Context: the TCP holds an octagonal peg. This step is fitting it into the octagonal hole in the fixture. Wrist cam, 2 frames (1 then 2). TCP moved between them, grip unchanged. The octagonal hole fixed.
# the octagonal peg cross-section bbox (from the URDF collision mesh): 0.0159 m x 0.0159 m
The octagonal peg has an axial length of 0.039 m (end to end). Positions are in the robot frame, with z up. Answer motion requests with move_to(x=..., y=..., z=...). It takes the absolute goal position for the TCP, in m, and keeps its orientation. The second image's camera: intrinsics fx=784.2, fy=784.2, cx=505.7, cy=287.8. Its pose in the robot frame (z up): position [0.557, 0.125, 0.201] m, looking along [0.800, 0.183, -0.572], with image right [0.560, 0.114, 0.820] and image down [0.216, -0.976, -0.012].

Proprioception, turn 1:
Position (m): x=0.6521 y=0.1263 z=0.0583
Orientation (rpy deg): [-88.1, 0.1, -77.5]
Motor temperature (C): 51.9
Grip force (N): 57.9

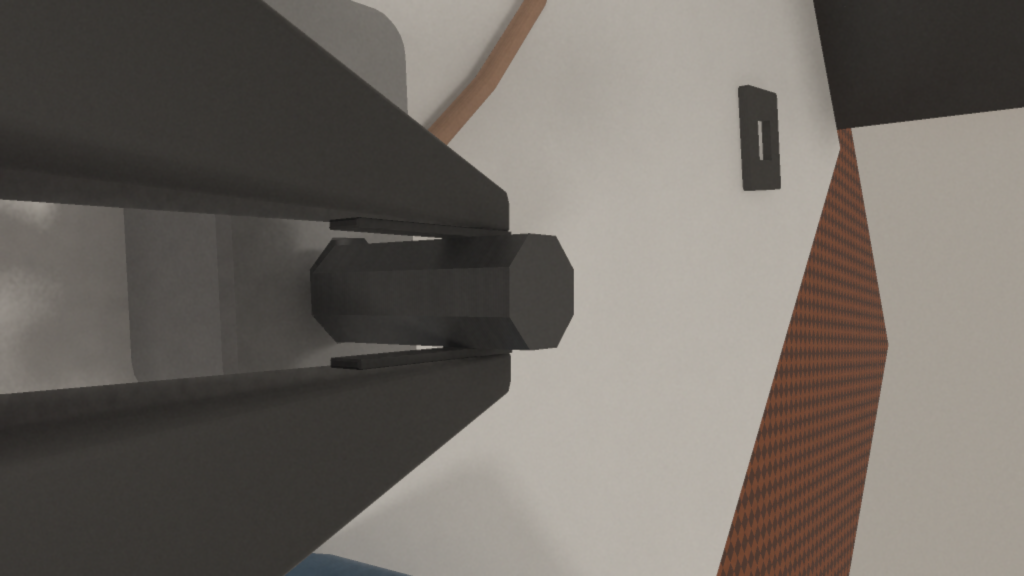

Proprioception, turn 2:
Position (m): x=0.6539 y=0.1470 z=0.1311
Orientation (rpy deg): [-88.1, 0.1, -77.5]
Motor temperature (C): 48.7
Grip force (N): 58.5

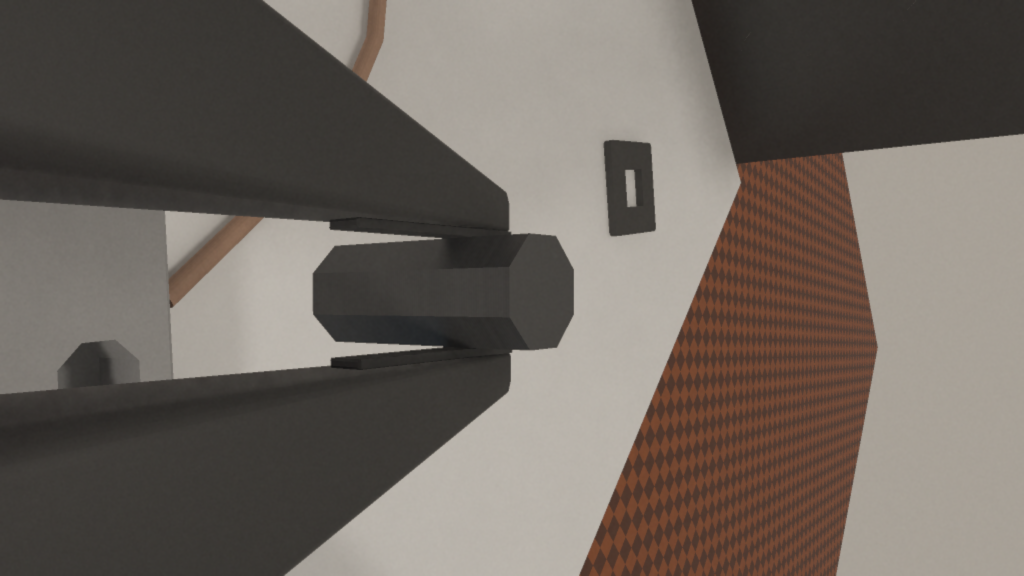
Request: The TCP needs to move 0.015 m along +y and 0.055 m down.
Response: move_to(x=0.6539, y=0.1620, z=0.0761)
